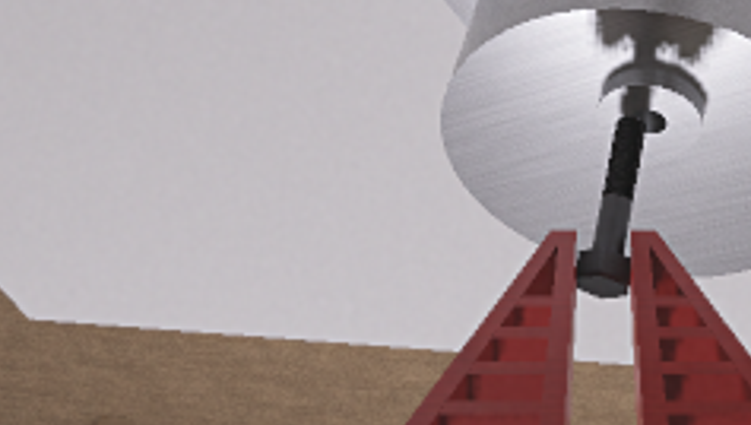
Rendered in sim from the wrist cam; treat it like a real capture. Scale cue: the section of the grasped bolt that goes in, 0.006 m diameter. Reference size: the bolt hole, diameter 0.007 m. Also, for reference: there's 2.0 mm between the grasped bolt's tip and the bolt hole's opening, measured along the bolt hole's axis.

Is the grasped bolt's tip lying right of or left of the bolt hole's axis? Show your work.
Leading end at x=631, y=123, bolt hole at x=648, y=121
Gap along the axis ≈ 2.0 mm
Pushed straight in, it lands at x=633, y=115
Its miss has a component of 16.6 px left
Scale that way ≈ 5.22 px/mm
Offset = 16.6 / 5.22 = 3.2 mm
So: left
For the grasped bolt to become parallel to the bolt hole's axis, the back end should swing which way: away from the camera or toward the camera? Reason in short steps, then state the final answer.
If it were straight, the grasped bolt would be seen about 49° from end-on
It's seen about 57° from end-on
Its back end leans 57 - 49 = 8° away from the camera, so its leading end points toward the camera
So: toward
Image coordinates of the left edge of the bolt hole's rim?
x=631, y=118
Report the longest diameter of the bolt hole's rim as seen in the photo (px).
36
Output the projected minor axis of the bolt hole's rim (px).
24
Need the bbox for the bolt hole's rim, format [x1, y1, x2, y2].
[631, 109, 666, 133]
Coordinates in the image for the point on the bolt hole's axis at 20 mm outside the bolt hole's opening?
x=634, y=204
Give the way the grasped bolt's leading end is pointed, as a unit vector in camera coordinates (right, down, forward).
[0.17, -0.82, 0.55]
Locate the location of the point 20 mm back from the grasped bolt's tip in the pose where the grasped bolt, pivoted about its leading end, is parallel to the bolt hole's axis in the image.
x=615, y=207
